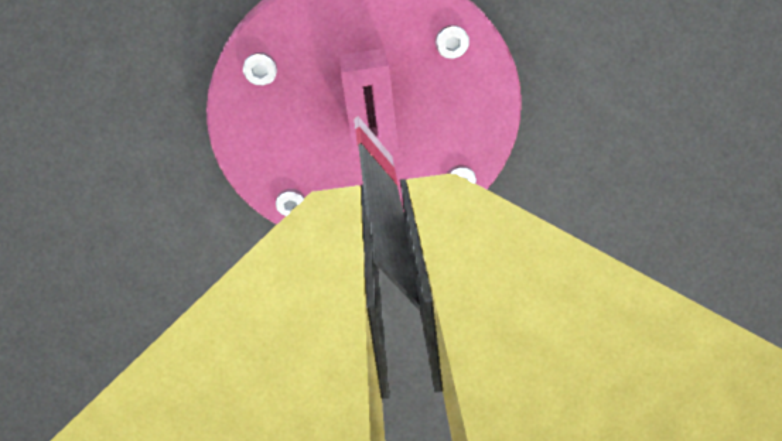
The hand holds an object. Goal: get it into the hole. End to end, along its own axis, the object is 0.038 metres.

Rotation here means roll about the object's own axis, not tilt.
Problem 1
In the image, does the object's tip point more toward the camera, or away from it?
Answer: away
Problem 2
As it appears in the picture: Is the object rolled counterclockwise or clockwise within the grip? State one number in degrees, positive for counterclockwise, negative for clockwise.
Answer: 29.3
